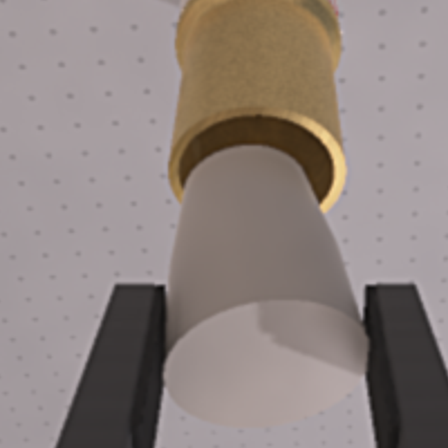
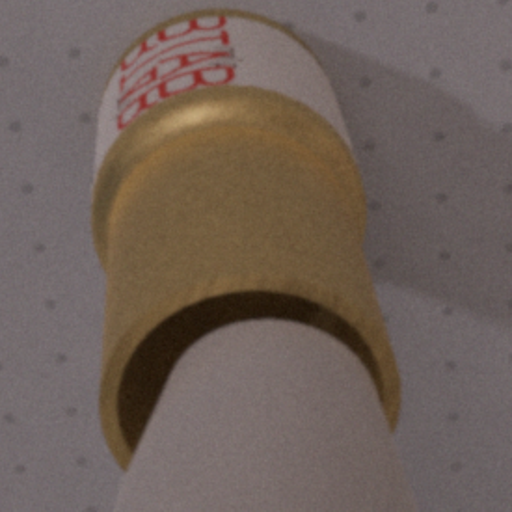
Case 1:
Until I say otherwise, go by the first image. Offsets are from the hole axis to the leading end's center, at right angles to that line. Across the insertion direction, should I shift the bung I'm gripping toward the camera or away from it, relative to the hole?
I should shift it toward the camera.
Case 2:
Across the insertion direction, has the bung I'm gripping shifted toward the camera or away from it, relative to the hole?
It has shifted away from the camera.
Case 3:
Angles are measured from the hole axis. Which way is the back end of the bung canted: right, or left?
It's canted right.
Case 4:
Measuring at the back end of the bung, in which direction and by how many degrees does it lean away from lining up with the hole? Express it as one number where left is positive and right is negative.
-6.7°
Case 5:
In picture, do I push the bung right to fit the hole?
Yes
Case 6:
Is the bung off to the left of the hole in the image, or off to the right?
It's off to the left.
